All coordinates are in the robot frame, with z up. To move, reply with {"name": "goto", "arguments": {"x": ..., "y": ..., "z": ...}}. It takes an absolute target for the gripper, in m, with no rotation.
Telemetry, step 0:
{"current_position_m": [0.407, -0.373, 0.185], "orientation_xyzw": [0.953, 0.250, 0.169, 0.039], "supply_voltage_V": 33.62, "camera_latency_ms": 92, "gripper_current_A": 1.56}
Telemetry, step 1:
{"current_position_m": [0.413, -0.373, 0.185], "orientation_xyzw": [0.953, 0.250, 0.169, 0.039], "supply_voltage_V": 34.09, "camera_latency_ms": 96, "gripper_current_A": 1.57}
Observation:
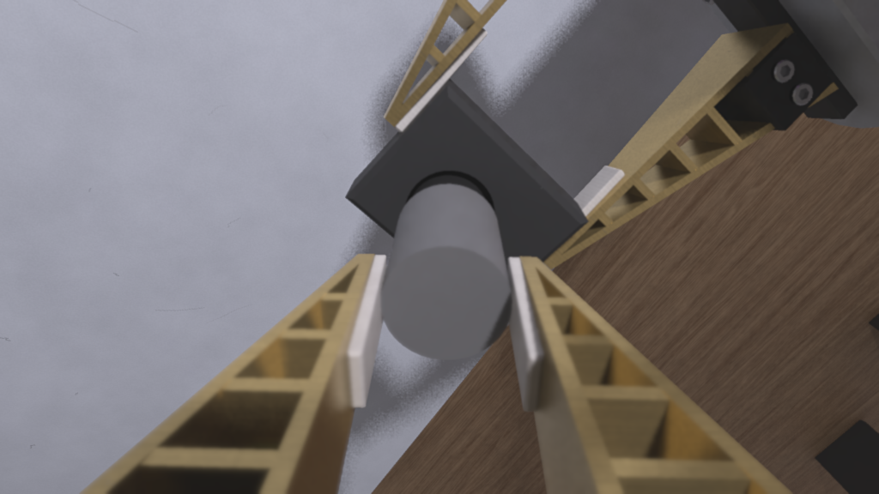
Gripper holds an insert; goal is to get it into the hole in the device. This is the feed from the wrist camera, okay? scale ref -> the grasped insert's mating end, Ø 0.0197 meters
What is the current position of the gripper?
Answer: [0.413, -0.373, 0.185]
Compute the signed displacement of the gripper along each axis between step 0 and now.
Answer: [0.006, 0.000, 0.000]
